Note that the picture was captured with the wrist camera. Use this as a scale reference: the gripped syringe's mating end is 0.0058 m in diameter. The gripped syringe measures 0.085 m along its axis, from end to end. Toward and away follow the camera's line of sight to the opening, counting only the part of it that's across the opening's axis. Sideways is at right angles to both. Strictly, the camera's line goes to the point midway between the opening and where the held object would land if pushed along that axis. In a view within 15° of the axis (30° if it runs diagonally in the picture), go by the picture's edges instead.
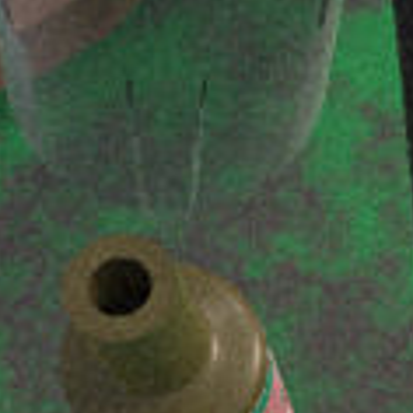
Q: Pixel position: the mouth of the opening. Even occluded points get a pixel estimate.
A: [119, 286]

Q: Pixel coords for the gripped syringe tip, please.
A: [167, 198]

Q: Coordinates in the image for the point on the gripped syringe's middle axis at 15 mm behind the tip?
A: [166, 114]

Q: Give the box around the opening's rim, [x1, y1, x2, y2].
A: [87, 256, 152, 316]

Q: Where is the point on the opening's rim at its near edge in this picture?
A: [132, 313]

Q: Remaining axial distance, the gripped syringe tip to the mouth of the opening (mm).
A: 27.4 mm

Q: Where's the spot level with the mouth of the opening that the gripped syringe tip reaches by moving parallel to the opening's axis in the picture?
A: [215, 310]

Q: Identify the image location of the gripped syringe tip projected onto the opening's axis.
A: [53, 170]

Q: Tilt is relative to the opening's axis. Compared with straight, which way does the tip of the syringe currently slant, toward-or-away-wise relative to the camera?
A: Away from the camera

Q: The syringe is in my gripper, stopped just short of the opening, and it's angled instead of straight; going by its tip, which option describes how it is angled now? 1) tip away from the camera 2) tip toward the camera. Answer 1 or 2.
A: 1

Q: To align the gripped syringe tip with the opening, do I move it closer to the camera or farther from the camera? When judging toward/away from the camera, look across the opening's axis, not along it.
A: Farther

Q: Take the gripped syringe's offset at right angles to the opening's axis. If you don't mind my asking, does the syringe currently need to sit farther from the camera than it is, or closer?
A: farther

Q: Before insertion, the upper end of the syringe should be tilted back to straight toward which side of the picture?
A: Left

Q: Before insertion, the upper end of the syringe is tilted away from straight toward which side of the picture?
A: Right
